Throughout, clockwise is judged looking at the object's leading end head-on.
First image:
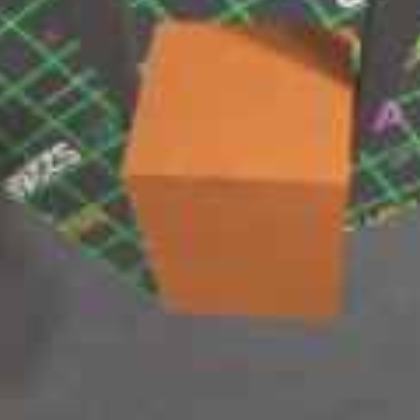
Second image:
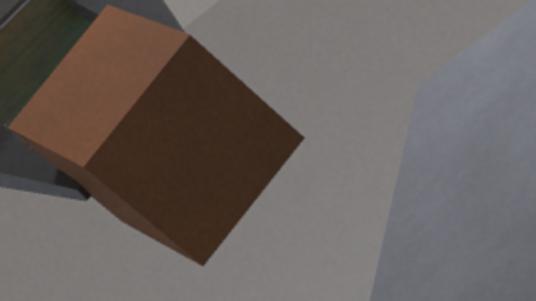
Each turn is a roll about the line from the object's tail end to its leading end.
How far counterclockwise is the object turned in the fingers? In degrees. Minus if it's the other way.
6
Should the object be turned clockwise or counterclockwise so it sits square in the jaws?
Clockwise
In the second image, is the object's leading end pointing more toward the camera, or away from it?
Toward
